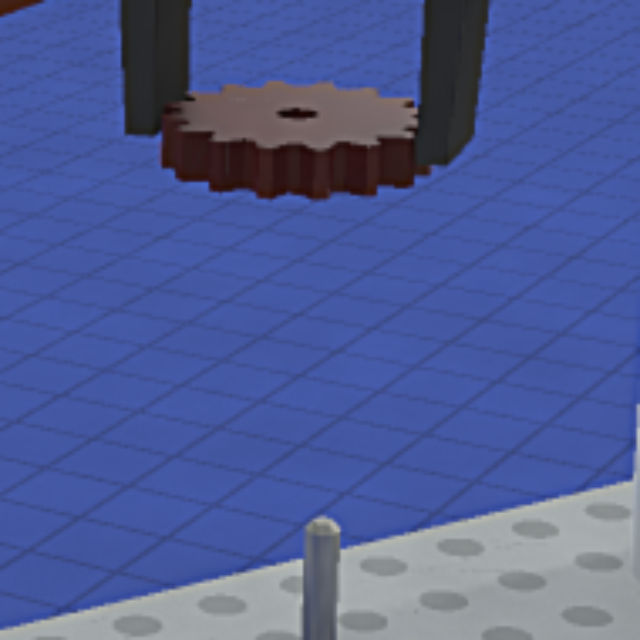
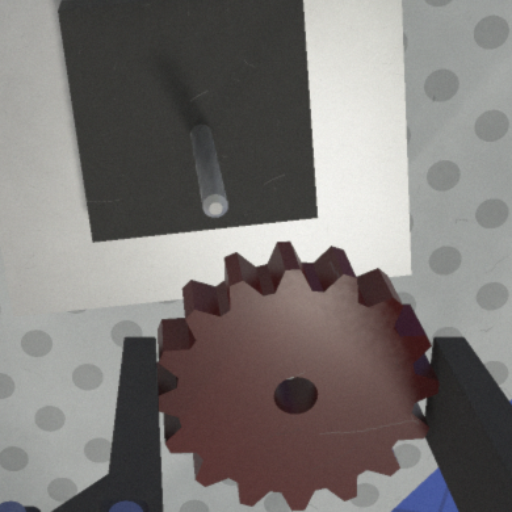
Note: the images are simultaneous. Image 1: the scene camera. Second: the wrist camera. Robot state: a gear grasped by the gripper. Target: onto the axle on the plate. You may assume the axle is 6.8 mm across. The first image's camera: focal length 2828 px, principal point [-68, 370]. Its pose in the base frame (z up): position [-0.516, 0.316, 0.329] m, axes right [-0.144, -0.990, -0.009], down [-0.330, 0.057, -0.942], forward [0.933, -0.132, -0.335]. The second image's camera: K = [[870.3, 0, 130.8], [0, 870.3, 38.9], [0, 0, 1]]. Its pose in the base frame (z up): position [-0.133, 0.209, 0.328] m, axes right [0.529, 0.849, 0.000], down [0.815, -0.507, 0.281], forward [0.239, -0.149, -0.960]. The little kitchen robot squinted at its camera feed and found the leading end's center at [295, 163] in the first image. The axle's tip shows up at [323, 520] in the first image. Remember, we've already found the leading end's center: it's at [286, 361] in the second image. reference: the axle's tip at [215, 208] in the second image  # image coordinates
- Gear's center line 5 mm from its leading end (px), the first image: [296, 136]
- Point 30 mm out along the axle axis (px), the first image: [329, 373]
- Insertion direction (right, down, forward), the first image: [0.01, 0.94, 0.33]
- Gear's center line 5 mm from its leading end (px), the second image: [291, 379]
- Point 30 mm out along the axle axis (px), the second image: [228, 269]
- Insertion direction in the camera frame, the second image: [0.00, -0.28, 0.96]
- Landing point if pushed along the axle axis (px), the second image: [239, 187]
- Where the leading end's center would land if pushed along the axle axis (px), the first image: [283, 528]
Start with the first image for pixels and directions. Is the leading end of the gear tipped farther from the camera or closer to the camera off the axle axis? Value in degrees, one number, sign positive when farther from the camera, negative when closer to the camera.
0
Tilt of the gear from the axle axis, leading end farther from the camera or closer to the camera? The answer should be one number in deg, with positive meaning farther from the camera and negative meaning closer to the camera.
0
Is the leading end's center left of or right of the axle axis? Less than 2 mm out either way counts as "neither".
Left
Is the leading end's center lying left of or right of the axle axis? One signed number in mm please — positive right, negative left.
-7.6
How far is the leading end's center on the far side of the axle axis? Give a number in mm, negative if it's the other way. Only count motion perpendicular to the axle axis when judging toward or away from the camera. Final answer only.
-4.4
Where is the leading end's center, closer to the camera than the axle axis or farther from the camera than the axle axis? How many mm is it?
4.4 mm closer
